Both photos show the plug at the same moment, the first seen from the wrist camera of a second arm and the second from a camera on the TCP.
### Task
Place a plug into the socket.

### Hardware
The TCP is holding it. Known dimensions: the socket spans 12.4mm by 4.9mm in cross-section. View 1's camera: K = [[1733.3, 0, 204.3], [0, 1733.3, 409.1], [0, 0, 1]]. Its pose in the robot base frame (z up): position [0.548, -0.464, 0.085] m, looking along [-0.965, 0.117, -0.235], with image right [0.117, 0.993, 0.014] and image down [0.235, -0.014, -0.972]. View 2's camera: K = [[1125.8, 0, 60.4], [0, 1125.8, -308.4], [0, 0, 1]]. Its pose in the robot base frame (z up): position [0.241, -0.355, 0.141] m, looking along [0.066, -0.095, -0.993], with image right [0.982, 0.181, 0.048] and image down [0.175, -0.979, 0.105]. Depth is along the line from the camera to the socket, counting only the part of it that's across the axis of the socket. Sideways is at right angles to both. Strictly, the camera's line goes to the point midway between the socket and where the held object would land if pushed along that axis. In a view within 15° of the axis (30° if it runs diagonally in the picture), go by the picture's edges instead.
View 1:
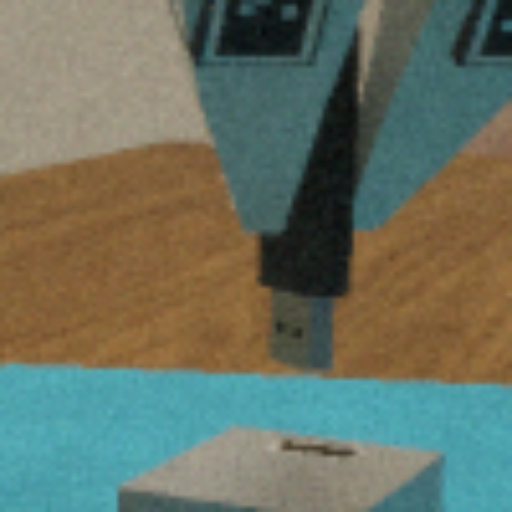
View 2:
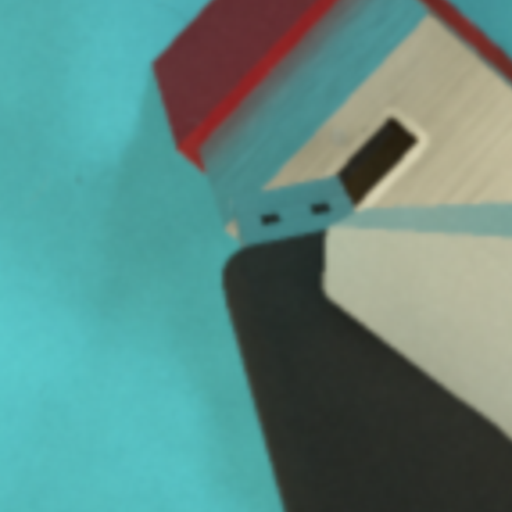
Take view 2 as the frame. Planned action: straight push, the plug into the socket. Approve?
No. Turn the plug 36° anticlockwise, as seen from its back end. Move the plug 10.4 mm to the right and 7.3 mm away from the viewer. Then push it straight in.
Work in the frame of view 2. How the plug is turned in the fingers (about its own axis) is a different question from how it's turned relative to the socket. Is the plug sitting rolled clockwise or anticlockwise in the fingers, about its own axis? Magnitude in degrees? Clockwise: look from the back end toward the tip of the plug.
anticlockwise, 11°
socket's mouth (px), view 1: (316, 449)
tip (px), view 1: (299, 364)
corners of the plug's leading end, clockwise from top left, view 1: (268, 359), (292, 357), (332, 370), (307, 372)
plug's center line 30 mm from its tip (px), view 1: (307, 174)
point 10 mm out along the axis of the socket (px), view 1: (318, 385)
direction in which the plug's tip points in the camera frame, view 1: [-0.03, 0.98, 0.21]
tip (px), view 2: (286, 204)
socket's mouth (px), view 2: (370, 165)
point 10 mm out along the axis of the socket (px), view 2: (399, 212)
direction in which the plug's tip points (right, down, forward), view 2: [-0.03, -0.09, 1.00]
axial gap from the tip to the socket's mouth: 10.5 mm
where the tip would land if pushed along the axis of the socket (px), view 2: (264, 154)
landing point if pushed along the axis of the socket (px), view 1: (298, 429)
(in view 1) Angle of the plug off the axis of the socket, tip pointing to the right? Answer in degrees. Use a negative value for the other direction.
-1
